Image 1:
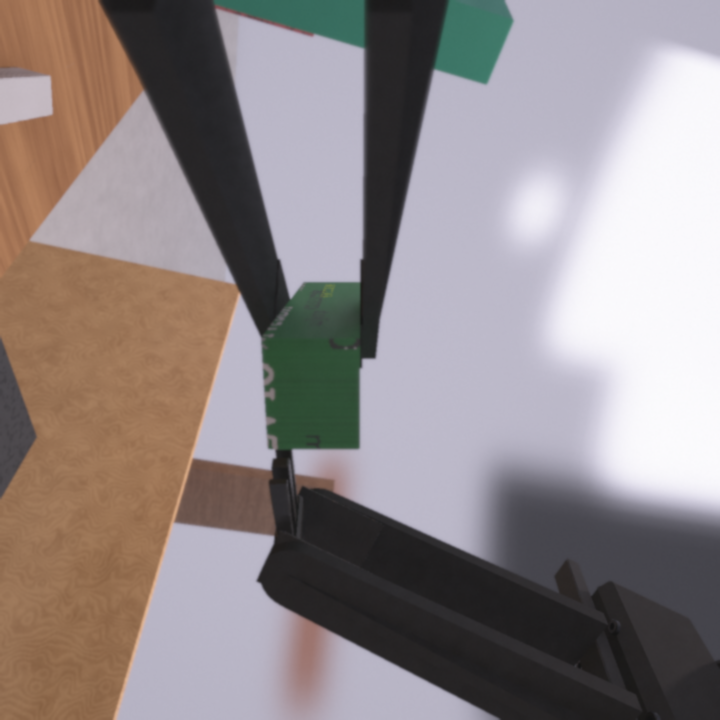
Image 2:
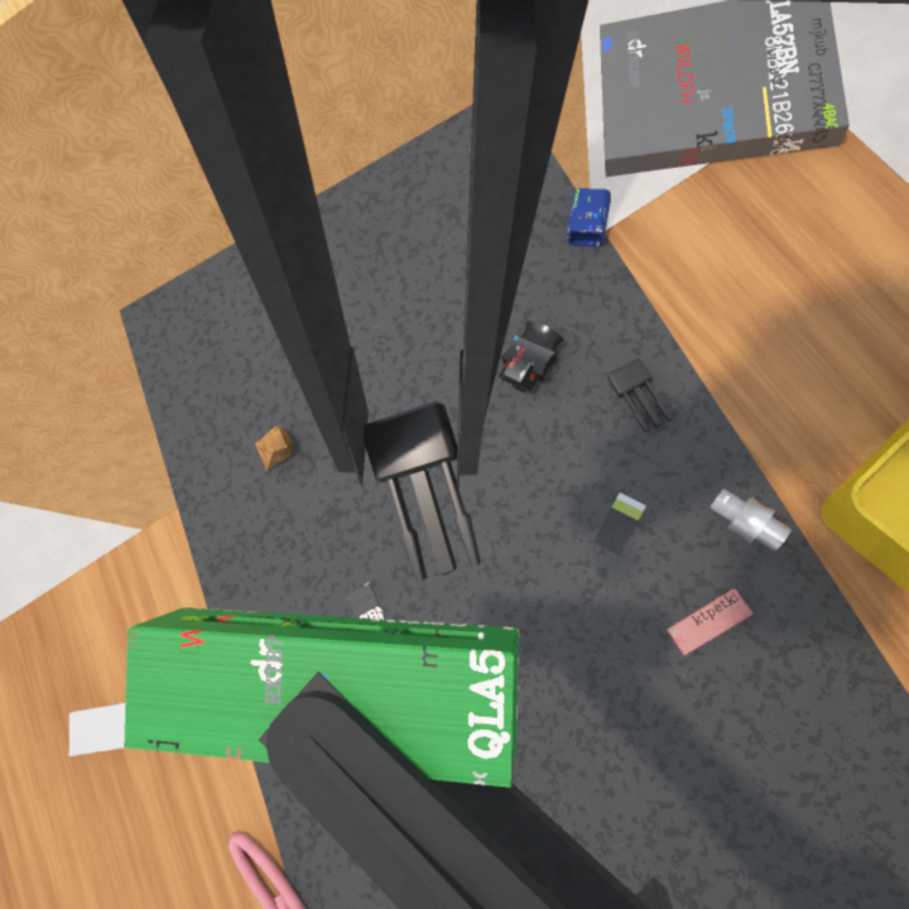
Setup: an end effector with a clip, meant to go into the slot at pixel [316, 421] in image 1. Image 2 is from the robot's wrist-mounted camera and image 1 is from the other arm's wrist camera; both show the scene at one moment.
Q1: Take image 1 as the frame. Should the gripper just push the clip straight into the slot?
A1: Not yet. Swing the clip's rear end 2 degrees to the left and 18 degrees nearer to the camera, pivoting on its tip. Shift the clip 10.6 mm to the right and 2.1 mm nearer to the camera. Then push it straight in.
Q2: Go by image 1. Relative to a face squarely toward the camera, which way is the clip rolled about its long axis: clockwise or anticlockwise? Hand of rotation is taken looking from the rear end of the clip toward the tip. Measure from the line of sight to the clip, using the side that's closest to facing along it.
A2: Anticlockwise
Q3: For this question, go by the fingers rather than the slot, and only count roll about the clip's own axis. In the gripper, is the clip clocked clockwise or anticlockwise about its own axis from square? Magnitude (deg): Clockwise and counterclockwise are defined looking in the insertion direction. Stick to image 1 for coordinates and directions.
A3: Clockwise, 11 degrees
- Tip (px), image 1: (280, 461)
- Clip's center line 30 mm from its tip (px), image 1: (288, 526)
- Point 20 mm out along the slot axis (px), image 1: (318, 484)
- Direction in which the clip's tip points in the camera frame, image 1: [0.00, -0.82, -0.58]
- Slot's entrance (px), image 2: (443, 633)
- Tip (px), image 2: (449, 572)
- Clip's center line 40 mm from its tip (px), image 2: (404, 424)
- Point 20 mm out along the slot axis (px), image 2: (445, 549)
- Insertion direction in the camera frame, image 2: [-0.02, 1.00, -0.02]
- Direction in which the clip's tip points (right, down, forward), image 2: [0.29, 0.95, -0.07]
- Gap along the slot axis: 12.8 mm
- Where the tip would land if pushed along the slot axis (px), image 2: (447, 622)
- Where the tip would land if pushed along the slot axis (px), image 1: (278, 420)
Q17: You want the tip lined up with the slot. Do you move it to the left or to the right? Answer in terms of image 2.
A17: Left
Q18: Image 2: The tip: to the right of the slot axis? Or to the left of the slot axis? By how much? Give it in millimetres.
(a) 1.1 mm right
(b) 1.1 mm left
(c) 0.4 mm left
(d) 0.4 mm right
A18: a
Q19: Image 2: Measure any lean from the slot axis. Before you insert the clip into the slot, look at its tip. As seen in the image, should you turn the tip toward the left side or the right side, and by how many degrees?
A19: The left side, 18 degrees
